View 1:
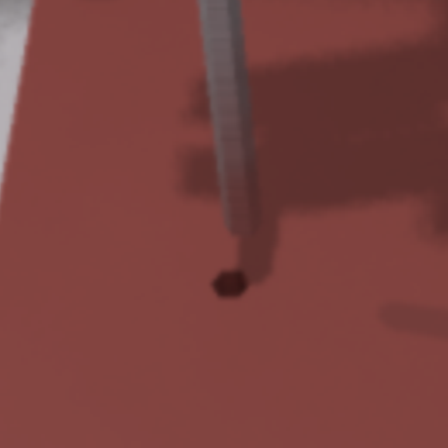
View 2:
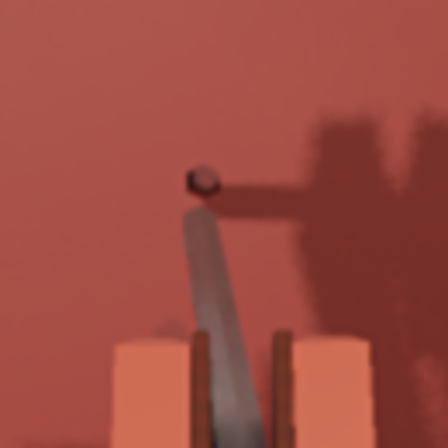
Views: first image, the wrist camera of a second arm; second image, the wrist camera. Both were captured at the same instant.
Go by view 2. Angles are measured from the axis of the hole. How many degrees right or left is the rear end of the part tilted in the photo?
3° right.

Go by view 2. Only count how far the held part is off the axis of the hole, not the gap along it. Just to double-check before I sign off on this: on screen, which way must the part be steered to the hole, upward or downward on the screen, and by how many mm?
Upward, 2 mm

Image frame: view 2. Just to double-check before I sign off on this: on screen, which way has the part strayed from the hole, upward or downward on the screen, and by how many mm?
Downward, 2 mm

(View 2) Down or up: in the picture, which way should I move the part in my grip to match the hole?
up
